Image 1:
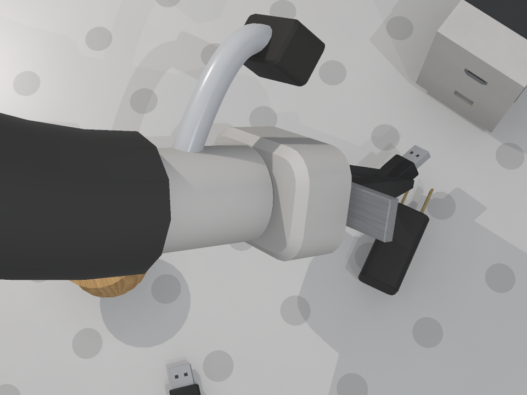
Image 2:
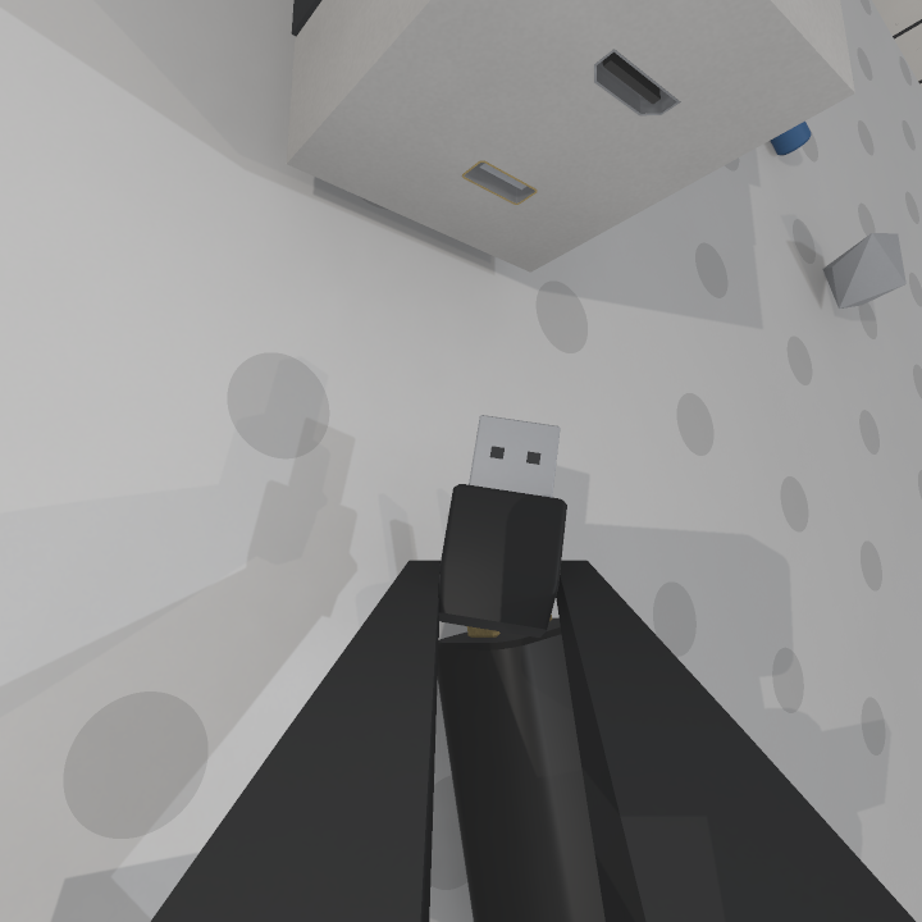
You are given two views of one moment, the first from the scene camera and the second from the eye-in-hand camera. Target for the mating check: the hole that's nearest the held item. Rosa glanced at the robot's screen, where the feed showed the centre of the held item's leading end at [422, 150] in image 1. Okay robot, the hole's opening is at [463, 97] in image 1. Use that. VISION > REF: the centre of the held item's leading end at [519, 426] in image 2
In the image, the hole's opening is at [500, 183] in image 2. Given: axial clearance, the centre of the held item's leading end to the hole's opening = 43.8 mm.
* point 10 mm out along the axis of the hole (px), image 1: [454, 110]
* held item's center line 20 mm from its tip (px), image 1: [397, 172]
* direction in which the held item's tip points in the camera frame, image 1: [0.75, -0.63, 0.17]
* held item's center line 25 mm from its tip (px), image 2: [496, 590]
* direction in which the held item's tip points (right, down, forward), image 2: [0.16, -0.92, 0.36]
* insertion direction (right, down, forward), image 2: [0.00, -0.97, 0.24]
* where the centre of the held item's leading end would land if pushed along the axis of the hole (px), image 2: [513, 172]
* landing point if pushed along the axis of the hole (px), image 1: [464, 95]
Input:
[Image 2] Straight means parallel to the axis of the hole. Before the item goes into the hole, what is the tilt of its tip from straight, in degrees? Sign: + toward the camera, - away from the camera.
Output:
-8°
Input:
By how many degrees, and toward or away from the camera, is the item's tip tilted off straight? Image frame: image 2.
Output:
8 degrees, away from the camera.
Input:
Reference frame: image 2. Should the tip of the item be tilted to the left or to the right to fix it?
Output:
The tip should be tilted to the left.
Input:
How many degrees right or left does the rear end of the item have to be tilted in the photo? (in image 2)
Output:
8° right.
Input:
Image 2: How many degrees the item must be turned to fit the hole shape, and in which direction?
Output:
39° clockwise
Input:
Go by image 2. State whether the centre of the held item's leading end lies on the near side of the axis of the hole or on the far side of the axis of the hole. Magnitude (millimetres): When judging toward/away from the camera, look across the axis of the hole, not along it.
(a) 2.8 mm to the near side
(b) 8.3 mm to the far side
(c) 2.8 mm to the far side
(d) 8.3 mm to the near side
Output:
a
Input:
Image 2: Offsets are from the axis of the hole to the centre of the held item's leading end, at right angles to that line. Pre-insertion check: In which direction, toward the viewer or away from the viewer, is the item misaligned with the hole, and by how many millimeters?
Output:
Toward the viewer, 2.8 mm
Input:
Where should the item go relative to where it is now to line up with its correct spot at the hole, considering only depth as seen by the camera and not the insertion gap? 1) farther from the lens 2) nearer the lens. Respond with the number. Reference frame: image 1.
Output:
1
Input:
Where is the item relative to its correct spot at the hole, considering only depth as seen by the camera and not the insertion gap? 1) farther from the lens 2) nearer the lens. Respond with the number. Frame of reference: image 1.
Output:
2
